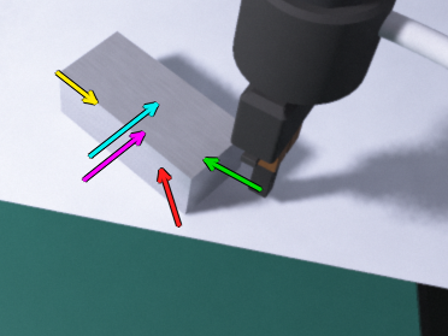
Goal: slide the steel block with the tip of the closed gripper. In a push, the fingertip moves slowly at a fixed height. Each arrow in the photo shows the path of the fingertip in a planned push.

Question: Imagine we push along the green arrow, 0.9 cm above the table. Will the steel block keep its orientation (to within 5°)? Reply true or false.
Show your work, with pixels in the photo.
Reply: The push goes from (260, 189) to (206, 159).
In the photo, it goes mostly left.
The center of mass is at (150, 120). Projected to the push's height, it's at (149, 131).
The push's line passes through the center of mass.
Pushing left, through the center of mass, slides it with almost no turn.
Answer: true
